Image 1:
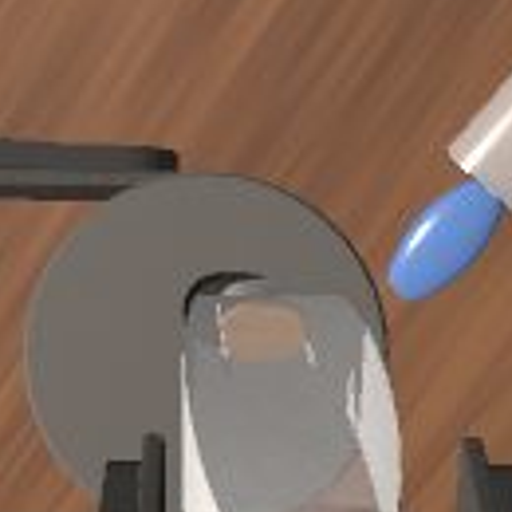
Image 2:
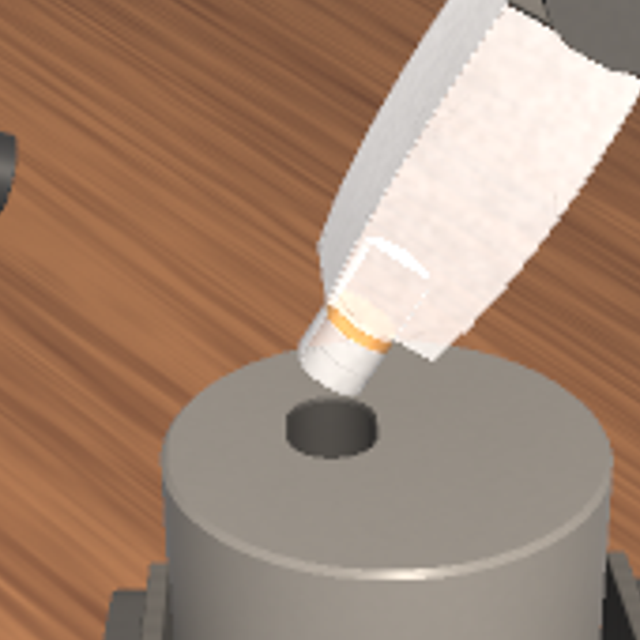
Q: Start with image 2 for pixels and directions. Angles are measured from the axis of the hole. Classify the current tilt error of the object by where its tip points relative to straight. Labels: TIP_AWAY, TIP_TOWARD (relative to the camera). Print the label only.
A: TIP_TOWARD
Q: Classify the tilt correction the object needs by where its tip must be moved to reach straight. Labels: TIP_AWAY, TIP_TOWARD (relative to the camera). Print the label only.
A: TIP_AWAY
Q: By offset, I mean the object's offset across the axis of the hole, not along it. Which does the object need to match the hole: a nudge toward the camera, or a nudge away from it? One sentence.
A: It needs a nudge toward the camera.
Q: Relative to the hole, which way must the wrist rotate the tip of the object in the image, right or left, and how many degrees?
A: Right, 32 degrees
